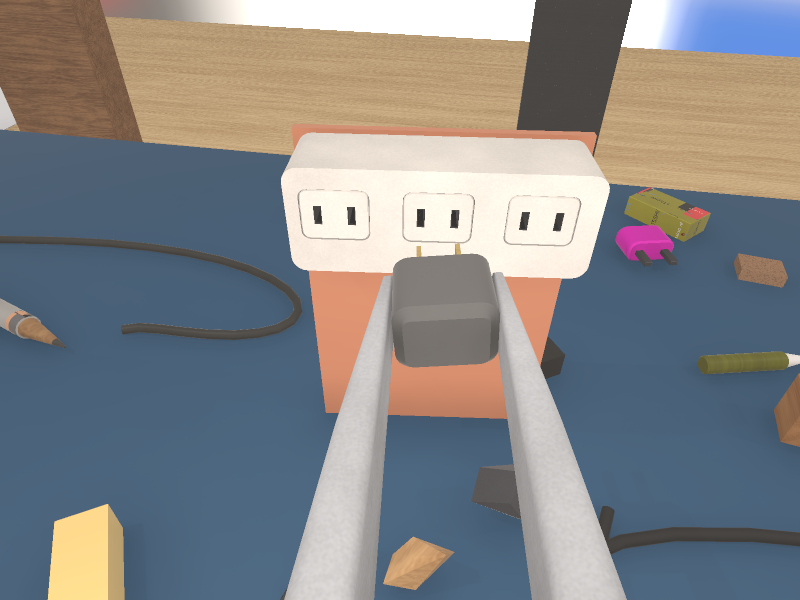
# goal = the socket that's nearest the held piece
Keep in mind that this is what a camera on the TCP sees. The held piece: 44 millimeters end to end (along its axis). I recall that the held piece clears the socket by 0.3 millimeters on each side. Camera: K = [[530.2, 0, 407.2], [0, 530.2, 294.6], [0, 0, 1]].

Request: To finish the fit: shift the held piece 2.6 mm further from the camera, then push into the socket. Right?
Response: No. Swing the held piece's back end 2° to the left, pivoting on its tip. Twist it 5° clockwise, as seen from its back end. Then make that move, and guide it straight in.

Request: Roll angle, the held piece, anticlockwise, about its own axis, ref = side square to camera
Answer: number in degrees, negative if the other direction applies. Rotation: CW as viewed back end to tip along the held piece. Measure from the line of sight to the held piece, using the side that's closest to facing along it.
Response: -3

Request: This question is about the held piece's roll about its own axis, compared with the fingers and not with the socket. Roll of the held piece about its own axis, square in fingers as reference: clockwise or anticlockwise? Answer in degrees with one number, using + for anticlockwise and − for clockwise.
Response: 0
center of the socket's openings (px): (437, 218)
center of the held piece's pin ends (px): (438, 252)
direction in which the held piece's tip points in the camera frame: [-0.01, -0.62, 0.78]
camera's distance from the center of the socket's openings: 20.0 cm

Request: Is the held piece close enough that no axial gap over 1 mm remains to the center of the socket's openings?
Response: no
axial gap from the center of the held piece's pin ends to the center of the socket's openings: 26.4 mm
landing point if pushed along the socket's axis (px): (436, 212)
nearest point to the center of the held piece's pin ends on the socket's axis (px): (439, 258)
